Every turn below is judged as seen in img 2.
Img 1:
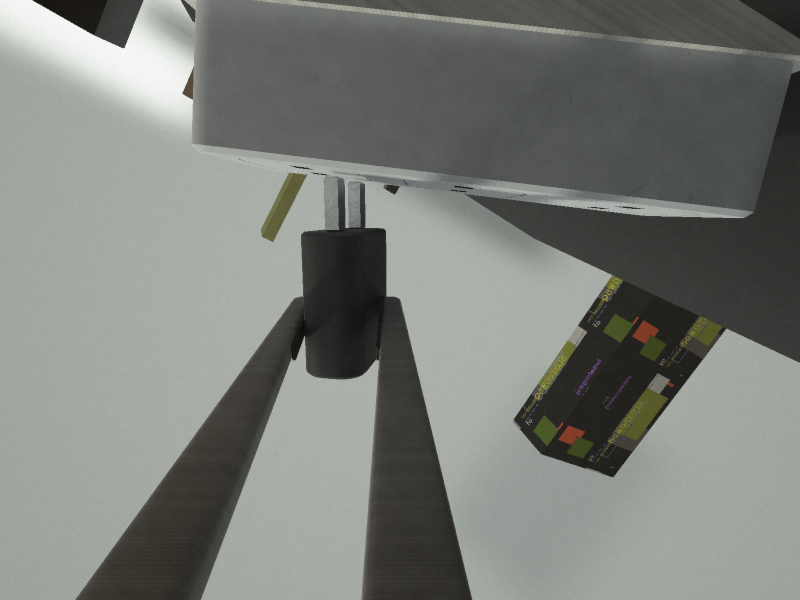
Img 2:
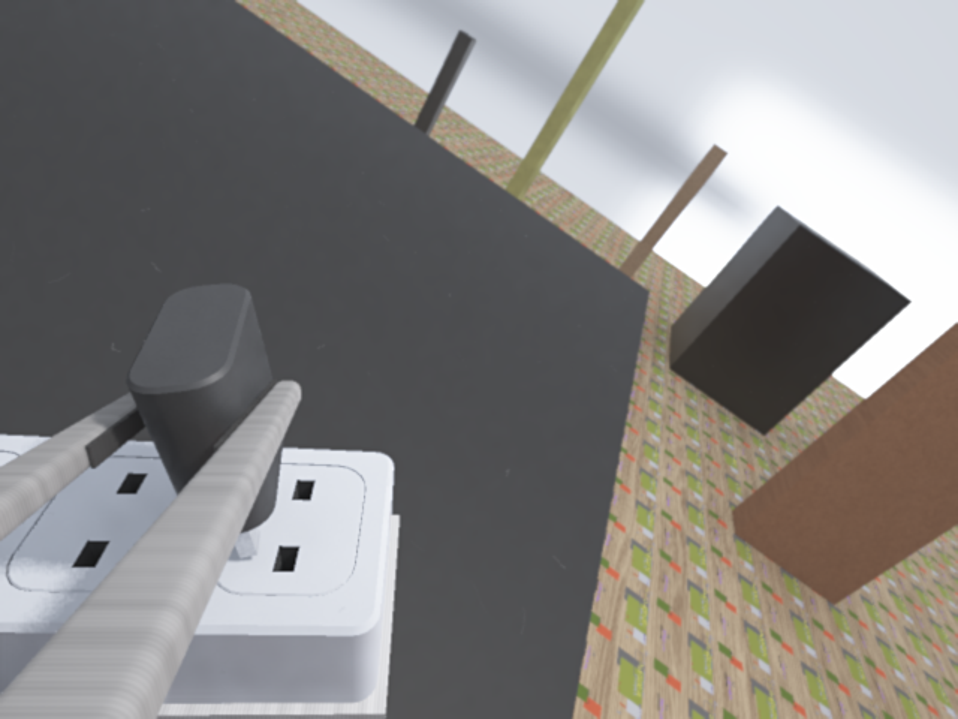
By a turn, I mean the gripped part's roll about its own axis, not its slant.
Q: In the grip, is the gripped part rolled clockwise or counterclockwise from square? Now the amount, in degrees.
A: 11° counterclockwise
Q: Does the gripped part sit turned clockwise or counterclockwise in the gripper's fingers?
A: counterclockwise
